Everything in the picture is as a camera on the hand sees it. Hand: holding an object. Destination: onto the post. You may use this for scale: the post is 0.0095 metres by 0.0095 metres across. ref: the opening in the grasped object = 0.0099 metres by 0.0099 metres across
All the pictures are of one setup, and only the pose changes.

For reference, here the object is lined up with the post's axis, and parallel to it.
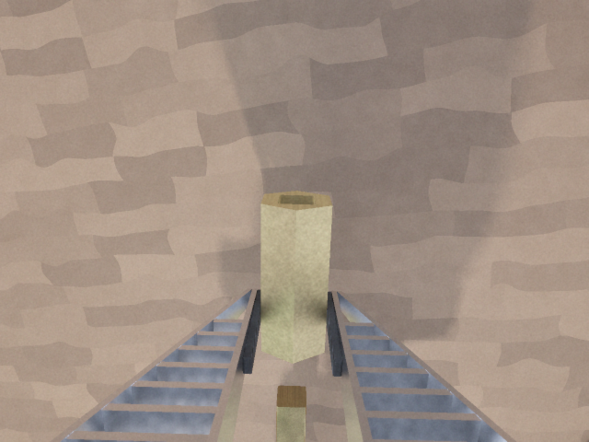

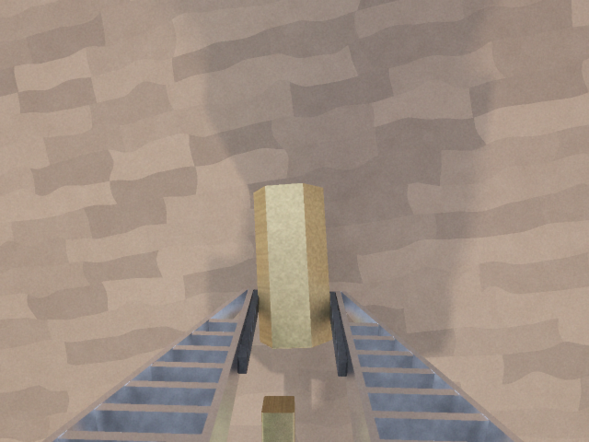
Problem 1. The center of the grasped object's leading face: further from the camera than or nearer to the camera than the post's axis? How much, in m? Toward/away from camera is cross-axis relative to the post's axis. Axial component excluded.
0.000 m
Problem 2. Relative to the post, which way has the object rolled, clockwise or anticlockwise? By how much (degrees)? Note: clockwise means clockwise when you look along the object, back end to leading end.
24° anticlockwise
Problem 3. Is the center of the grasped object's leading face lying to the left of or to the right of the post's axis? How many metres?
0.005 m right
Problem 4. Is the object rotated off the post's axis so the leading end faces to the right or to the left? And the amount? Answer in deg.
3° right
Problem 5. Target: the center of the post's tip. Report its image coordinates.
(278, 404)
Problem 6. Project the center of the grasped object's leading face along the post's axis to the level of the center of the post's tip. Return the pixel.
(296, 404)
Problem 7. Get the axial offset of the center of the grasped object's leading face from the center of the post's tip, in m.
0.019
